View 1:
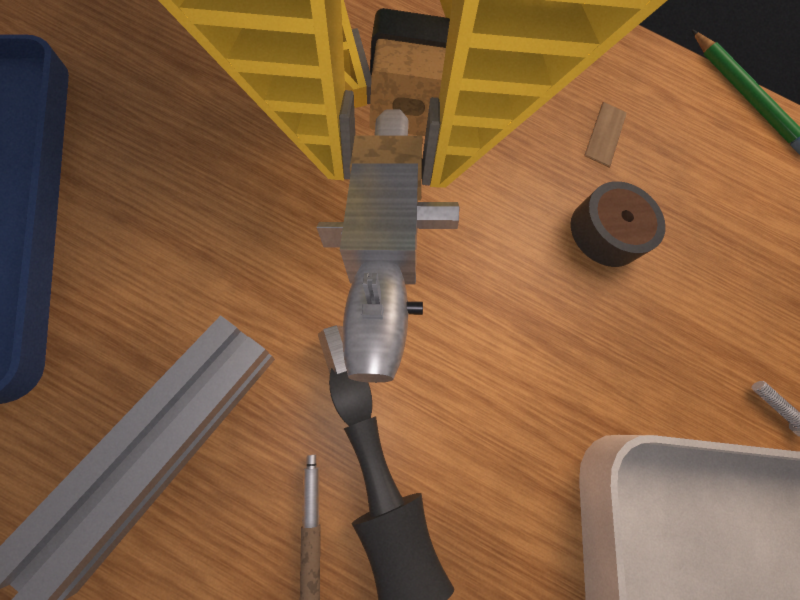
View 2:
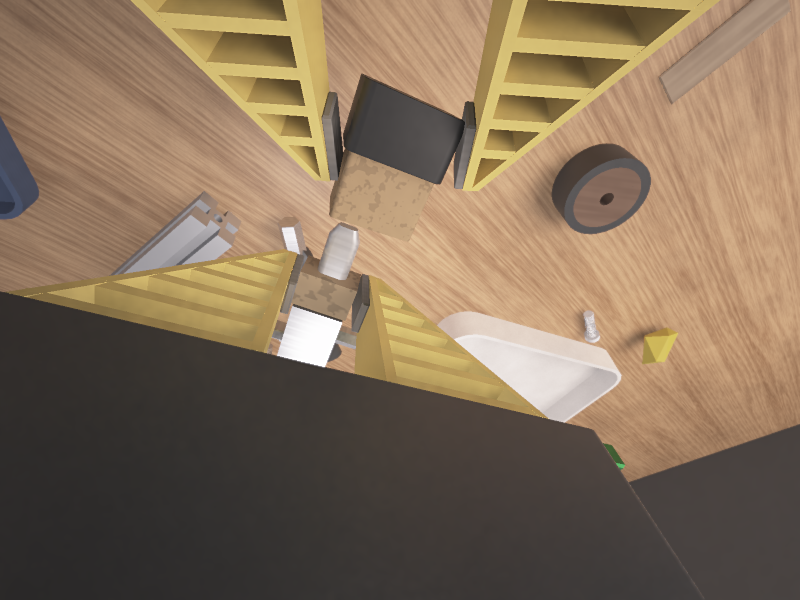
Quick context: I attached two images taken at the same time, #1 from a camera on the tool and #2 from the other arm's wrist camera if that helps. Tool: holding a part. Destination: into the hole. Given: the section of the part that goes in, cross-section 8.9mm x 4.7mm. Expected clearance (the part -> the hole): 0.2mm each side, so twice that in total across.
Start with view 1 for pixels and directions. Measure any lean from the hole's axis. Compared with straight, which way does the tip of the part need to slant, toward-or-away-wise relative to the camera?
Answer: Away from the camera
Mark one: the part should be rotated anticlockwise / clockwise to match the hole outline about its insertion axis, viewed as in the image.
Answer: clockwise
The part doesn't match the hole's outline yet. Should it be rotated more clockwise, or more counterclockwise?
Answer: It should be rotated more clockwise.
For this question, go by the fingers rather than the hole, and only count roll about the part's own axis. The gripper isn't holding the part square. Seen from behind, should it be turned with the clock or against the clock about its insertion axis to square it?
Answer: It should be turned with the clock.
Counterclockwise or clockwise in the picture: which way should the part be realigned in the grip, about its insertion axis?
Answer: clockwise
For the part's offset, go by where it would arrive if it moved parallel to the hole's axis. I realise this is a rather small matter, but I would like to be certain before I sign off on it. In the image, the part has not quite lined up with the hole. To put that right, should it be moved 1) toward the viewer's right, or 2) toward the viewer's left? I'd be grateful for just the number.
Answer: 1
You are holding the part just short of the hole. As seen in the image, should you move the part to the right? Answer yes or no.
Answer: Yes
